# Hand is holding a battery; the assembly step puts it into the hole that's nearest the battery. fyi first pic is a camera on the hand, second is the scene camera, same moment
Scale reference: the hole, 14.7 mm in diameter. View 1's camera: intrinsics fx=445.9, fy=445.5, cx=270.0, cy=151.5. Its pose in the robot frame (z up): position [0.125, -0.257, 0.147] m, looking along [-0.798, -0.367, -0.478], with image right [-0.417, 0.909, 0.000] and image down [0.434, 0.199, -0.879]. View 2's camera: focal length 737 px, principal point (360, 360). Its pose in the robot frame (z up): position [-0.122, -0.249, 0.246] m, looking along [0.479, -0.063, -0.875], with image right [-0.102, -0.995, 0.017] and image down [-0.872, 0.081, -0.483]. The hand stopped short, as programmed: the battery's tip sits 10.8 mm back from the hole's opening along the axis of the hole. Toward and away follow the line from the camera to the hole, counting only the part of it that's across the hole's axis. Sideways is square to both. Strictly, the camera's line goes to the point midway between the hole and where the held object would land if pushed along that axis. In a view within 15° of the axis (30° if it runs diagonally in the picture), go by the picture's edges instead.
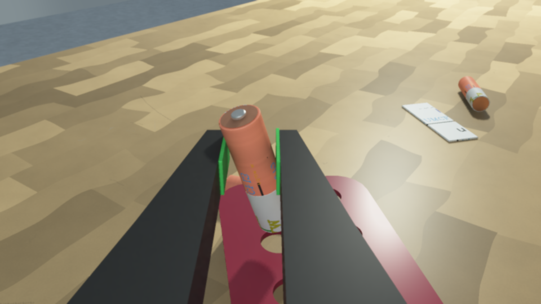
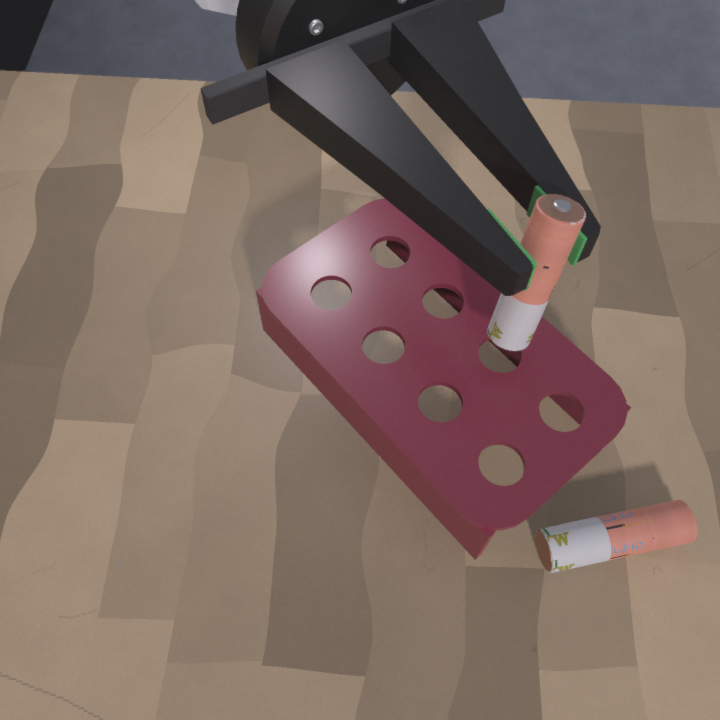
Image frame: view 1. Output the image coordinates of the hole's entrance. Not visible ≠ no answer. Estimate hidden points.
(278, 240)
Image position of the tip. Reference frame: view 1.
(276, 219)
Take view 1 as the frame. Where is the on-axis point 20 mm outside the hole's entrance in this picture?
(278, 200)
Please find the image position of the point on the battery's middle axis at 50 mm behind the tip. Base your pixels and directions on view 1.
(238, 116)
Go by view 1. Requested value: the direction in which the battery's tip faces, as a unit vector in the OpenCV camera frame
[0.25, 0.76, 0.59]
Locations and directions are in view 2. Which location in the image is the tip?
(508, 336)
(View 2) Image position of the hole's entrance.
(500, 353)
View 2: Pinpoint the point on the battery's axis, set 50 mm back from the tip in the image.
(561, 207)
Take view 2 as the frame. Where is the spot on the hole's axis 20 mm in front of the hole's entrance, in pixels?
(511, 322)
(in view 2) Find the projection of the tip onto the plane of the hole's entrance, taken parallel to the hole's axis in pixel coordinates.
(502, 352)
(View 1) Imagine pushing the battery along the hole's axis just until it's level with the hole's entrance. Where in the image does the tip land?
(276, 240)
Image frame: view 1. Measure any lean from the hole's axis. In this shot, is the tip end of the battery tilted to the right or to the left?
It's tilted to the right.
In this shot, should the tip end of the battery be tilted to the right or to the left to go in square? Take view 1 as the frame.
It should be tilted to the left.
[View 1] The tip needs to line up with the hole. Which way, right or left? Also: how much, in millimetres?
Right, 1 mm
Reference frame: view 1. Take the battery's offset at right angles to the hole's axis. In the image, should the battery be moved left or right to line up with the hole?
Right
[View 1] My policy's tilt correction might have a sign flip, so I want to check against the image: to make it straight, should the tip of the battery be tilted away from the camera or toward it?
The tip should be tilted toward the camera.
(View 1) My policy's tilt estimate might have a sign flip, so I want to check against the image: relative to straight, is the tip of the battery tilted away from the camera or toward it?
The tip is tilted away from the camera.
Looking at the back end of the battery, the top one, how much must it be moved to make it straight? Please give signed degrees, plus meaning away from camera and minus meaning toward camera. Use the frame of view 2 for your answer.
-17°
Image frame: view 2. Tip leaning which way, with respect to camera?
Toward the camera.
